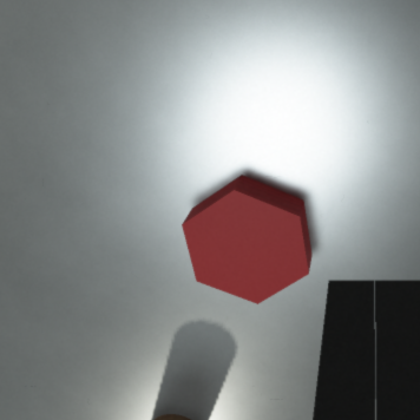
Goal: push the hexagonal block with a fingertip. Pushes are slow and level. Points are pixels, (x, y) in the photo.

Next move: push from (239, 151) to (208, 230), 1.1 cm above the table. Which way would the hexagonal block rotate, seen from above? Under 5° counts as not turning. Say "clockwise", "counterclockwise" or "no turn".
counterclockwise
